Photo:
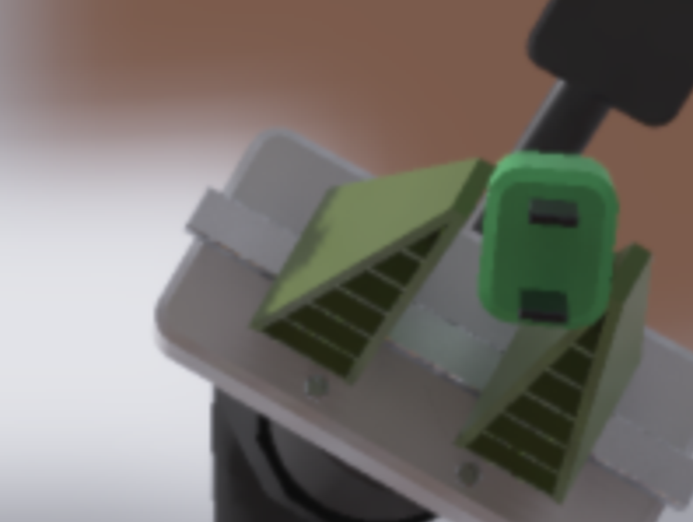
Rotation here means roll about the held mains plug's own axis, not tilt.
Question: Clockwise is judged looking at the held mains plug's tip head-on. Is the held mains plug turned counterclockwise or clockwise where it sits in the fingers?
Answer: Counterclockwise
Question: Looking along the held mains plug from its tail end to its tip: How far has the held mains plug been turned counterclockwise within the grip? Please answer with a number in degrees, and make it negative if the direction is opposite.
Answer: -25
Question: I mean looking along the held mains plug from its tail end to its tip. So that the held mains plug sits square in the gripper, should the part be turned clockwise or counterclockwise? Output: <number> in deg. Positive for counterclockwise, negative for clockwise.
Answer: +25
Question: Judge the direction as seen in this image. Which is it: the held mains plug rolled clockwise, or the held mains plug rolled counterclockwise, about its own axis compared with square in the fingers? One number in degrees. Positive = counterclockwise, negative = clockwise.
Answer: +25
